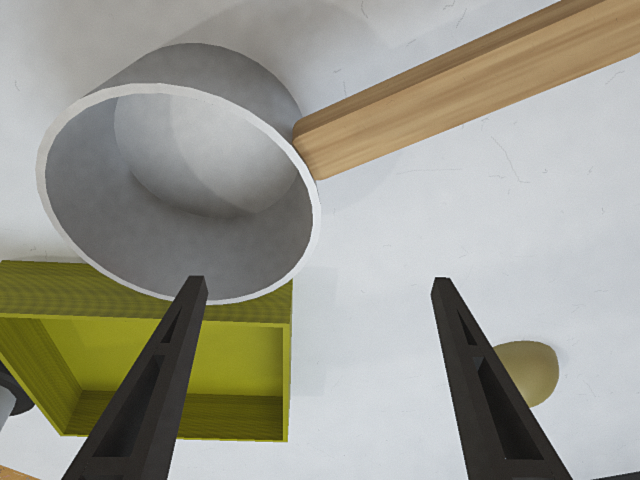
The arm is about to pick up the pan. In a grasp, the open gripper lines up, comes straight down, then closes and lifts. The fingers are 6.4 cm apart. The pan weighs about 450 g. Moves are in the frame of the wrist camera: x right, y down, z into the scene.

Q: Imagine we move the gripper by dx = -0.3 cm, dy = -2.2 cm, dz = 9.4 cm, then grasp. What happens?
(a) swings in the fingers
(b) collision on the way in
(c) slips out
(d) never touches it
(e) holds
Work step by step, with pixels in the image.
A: Open fingertips: (248, 221) and (377, 222)
Their height above the table: 3.9 cm
Way in: clear.
The fingers overlap it by 2.2 cm from their tips.
Width at the pads: 1.0 cm
Once gripped, the pads press on it about 20° from head-on.
Weight: about 450 g
Center of mass: (217, 163), 5.0 cm horizontally from the middle of where it's gripped
That's more twist than the pads can resist.
Answer: a
